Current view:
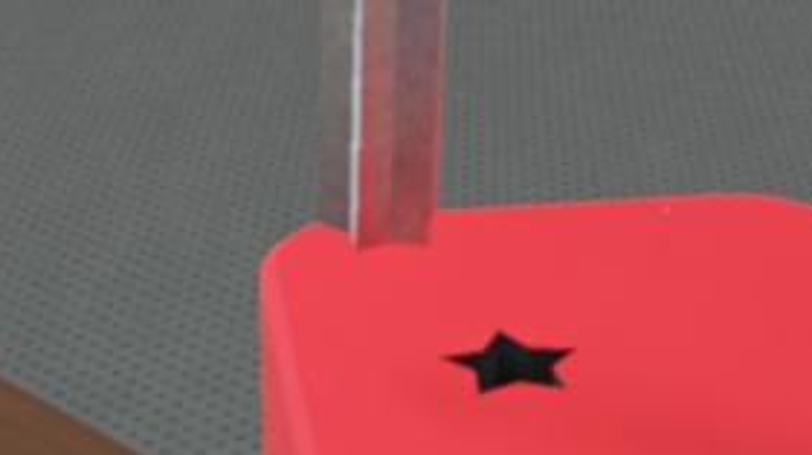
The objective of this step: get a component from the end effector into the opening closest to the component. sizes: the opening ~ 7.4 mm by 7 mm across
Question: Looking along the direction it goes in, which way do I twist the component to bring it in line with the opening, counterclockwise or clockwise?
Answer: Twist it 4° clockwise.

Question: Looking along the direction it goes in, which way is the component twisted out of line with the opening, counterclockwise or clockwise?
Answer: It's twisted 4° counterclockwise out of line.

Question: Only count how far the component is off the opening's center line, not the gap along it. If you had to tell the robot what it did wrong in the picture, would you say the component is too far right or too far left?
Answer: I'd say it's too far left.

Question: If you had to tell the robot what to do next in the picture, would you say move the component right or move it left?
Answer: I'd say move it right.

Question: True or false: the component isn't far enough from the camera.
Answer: True

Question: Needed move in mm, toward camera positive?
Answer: -1 mm
